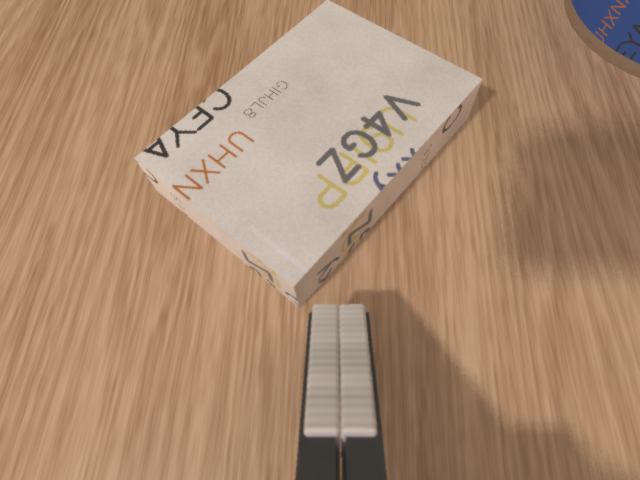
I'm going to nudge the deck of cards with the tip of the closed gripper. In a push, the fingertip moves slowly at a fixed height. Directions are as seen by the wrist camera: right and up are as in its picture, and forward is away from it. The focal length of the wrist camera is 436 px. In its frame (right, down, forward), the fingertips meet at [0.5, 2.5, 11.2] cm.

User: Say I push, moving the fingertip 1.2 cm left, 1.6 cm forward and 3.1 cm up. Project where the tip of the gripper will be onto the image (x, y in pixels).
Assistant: [297, 220]

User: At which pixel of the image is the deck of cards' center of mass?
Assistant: [315, 136]

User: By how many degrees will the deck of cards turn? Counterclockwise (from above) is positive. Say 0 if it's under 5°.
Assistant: -20

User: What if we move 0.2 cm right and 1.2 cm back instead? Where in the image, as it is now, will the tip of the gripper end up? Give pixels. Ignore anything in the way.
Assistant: [351, 349]
